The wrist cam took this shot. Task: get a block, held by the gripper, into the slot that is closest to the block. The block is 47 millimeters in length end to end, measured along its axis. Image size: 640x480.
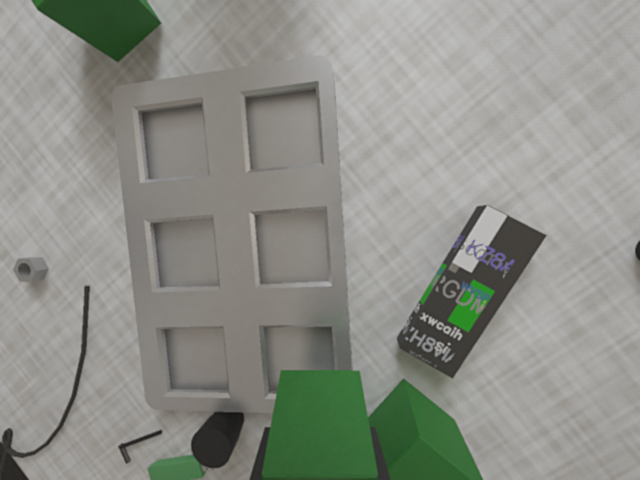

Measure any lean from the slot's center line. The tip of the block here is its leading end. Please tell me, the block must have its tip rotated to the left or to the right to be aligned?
To the right.

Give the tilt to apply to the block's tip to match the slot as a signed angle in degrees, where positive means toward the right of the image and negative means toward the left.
+11°

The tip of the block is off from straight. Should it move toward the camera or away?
away

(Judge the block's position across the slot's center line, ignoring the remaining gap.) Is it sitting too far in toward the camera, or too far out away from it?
Too far out away from it

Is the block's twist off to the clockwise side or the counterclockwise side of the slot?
clockwise

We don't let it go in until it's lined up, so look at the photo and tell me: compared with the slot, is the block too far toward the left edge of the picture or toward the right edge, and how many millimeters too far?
Toward the right edge, 17.0 mm

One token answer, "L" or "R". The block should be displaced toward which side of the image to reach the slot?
L
